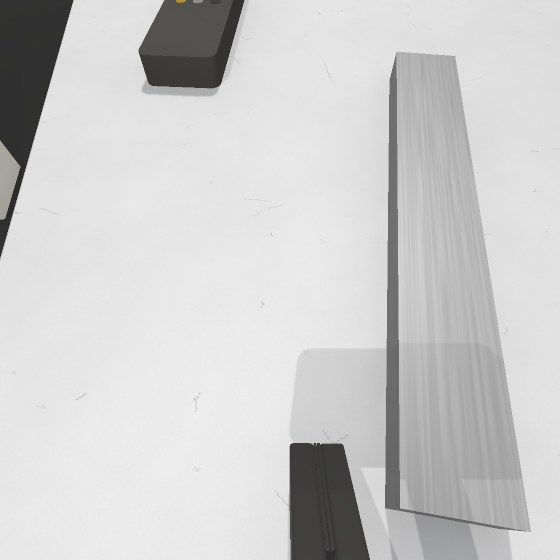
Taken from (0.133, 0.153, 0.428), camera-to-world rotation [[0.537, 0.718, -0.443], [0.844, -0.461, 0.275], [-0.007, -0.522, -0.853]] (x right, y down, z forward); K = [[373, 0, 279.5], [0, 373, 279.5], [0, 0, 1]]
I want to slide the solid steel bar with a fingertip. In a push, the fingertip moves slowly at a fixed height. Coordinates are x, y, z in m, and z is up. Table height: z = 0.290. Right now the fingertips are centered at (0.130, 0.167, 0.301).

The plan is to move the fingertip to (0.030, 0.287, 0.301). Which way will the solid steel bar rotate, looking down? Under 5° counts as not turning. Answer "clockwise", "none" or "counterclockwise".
none

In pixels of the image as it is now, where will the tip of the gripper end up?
(394, 144)

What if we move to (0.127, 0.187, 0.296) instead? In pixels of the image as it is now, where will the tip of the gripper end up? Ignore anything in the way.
(361, 425)

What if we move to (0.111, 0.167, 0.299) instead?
(282, 415)

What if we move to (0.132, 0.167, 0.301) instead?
(321, 476)
